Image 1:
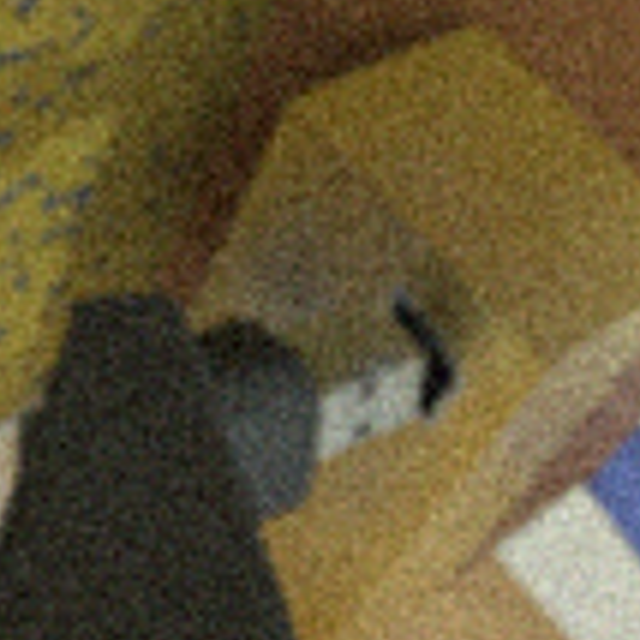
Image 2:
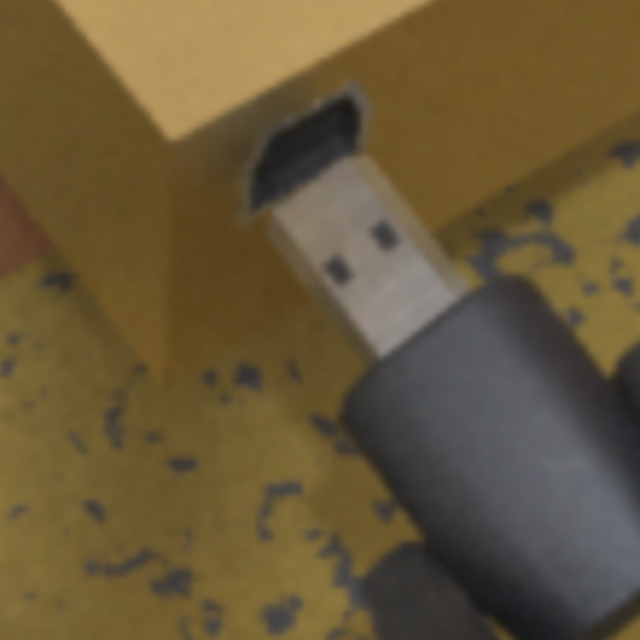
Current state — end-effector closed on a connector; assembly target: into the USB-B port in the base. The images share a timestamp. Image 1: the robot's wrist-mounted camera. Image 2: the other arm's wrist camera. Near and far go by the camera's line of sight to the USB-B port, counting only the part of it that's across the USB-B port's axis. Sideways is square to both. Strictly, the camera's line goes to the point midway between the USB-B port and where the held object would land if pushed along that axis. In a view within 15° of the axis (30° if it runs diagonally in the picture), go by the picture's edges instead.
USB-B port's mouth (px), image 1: [411, 362]
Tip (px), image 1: [389, 363]
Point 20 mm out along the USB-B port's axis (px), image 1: [232, 469]
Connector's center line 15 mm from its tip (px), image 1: [238, 424]
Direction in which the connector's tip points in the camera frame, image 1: [0.82, -0.28, 0.50]
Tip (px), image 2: [318, 195]
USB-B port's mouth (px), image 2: [306, 148]
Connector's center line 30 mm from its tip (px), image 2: [620, 595]
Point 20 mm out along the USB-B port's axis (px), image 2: [505, 383]
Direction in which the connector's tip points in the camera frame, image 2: [-0.55, -0.71, 0.44]
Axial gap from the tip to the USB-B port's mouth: 3 mm
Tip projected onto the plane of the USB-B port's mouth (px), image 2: [289, 162]
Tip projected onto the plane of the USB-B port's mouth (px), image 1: [414, 348]
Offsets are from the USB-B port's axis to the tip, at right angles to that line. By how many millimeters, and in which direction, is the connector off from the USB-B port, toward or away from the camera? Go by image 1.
1 mm toward the camera
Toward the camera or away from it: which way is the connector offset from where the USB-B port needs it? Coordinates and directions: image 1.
Toward
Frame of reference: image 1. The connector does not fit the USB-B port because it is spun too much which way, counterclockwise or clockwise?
counterclockwise
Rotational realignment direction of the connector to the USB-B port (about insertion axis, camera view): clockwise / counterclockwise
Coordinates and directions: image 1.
clockwise
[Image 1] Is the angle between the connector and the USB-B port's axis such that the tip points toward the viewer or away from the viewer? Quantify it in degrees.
Toward, 2.1°
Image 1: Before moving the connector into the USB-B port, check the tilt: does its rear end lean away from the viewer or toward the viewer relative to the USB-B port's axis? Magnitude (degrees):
Away, 2.1°
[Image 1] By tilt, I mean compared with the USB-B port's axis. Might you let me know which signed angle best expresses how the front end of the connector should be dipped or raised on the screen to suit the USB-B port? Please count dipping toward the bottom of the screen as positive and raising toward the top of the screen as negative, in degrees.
-6.8°
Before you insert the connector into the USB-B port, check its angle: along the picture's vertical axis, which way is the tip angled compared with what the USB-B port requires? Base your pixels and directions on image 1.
Down
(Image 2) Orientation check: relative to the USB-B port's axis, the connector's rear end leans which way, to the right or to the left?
Left
